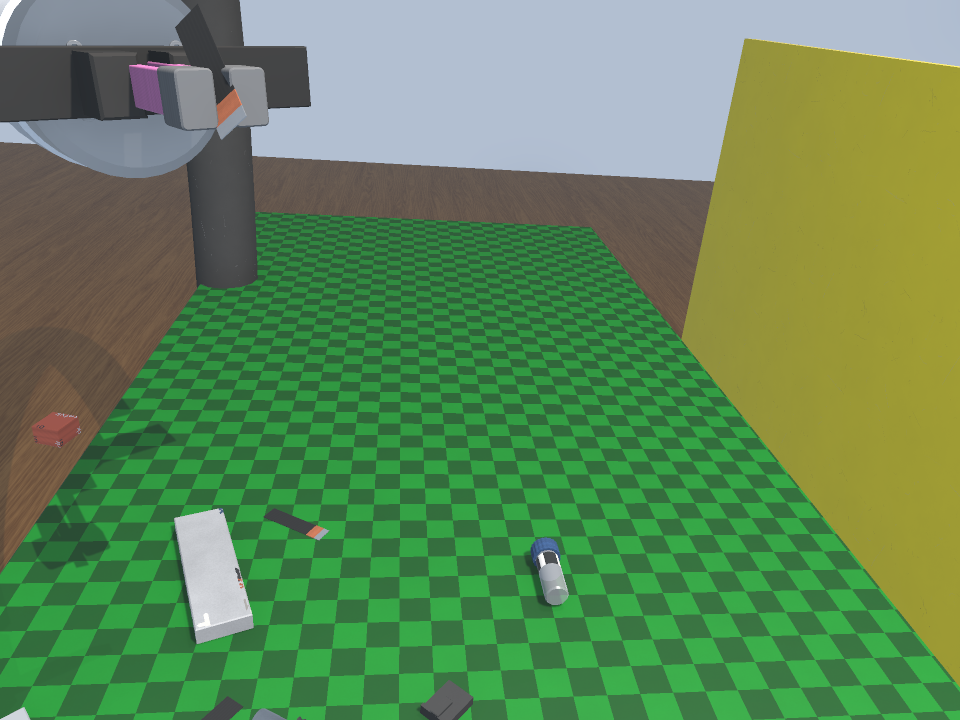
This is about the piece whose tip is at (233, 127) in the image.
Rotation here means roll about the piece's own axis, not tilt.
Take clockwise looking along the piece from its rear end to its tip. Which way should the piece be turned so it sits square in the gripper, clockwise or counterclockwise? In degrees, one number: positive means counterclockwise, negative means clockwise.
-32
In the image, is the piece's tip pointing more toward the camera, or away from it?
Toward
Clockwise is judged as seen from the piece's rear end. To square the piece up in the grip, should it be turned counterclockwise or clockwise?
Clockwise
